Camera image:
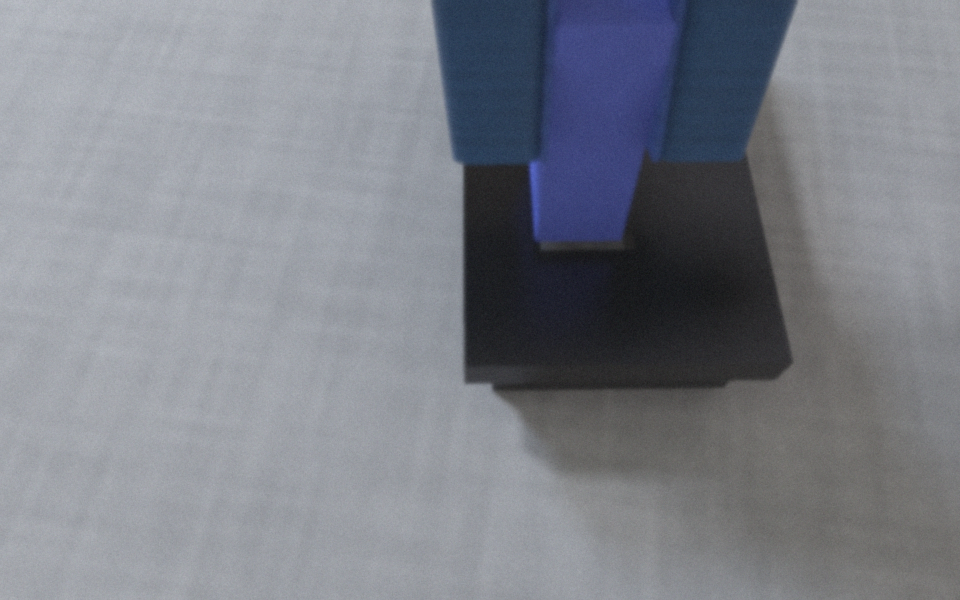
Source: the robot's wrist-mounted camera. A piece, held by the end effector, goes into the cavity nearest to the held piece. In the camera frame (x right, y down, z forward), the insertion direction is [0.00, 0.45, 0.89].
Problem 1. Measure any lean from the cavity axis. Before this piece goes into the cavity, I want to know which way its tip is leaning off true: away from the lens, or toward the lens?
Toward the lens

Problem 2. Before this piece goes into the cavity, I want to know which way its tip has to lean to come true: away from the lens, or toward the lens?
Away from the lens

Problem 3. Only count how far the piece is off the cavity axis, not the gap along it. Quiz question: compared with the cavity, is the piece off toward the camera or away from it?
Toward it

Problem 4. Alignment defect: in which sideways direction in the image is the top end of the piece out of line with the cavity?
Left

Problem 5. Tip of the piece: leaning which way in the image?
Right

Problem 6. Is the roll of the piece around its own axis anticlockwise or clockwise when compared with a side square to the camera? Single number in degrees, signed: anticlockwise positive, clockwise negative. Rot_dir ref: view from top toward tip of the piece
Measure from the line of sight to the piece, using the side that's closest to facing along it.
+12

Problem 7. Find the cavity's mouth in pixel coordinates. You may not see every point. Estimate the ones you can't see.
[583, 197]

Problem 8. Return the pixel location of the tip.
[573, 198]

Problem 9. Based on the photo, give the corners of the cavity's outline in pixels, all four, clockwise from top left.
[535, 150], [622, 149], [635, 248], [541, 250]

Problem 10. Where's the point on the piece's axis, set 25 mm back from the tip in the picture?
[600, 27]

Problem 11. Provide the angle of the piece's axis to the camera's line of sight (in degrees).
42°

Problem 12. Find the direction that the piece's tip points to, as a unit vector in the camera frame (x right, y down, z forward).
[0.00, 0.55, 0.84]

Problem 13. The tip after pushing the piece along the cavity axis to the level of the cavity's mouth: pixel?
[571, 206]

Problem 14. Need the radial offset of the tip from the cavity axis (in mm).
2.1 mm
